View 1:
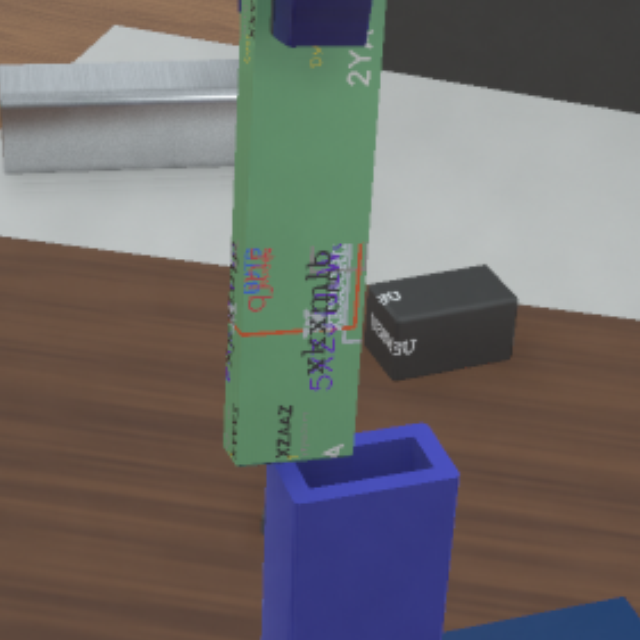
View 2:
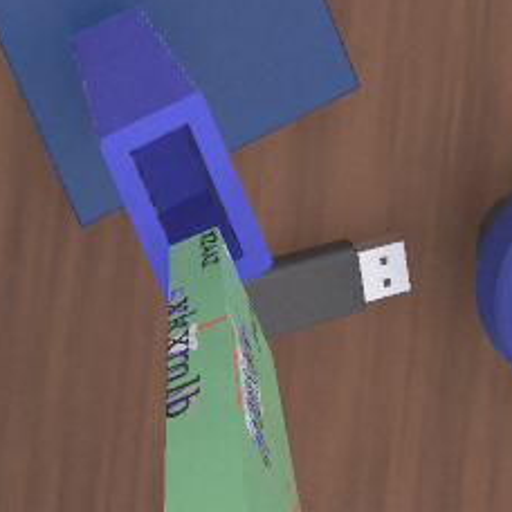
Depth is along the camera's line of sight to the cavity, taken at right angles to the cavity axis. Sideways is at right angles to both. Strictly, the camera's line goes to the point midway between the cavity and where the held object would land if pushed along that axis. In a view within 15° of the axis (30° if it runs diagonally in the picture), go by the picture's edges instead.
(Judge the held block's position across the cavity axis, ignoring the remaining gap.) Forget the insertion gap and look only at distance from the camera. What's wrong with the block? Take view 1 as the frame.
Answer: Too close to the camera.

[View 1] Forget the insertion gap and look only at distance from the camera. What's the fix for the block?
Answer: Move it away from the camera.

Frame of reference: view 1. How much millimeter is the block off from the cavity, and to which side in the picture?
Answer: 12.6 mm to the left

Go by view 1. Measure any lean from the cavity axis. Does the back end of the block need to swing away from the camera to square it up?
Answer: No
